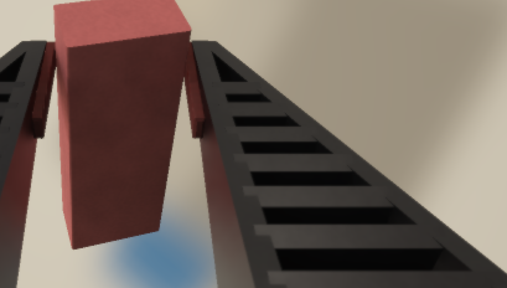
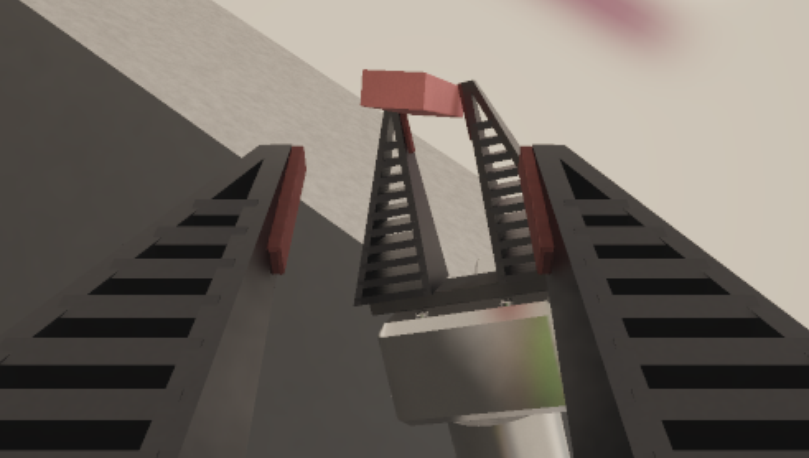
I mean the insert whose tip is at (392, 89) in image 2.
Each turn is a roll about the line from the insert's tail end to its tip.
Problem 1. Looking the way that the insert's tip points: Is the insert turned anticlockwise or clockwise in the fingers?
anticlockwise
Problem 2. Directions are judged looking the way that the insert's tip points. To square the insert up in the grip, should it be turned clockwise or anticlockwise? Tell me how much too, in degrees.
16° clockwise
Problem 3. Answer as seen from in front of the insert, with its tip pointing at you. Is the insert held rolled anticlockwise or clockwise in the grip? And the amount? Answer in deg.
16° clockwise
